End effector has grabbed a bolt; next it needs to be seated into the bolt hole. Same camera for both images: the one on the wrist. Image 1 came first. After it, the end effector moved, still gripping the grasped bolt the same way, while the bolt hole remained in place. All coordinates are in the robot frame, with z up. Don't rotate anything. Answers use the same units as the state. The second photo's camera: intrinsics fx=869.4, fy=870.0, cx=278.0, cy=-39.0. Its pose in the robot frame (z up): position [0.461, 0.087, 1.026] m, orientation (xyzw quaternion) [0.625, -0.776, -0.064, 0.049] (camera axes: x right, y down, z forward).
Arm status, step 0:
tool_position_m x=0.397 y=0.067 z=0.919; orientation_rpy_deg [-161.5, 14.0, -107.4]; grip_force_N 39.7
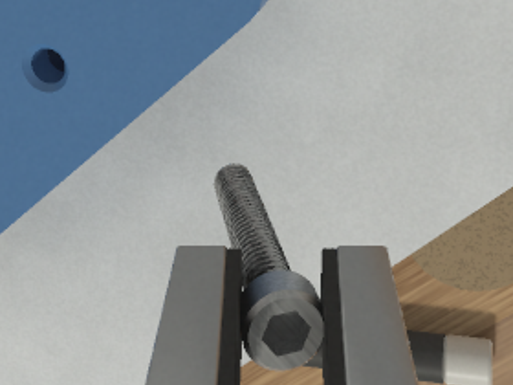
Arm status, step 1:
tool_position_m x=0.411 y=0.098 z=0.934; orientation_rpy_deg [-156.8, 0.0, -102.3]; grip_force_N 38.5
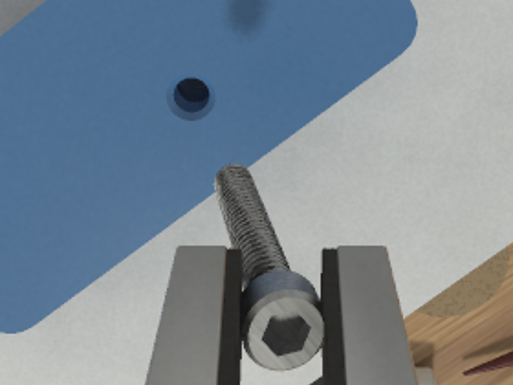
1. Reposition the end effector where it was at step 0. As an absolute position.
x=0.397 y=0.067 z=0.919

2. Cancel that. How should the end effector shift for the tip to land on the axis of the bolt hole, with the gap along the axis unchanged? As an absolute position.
x=0.419 y=0.105 z=0.934
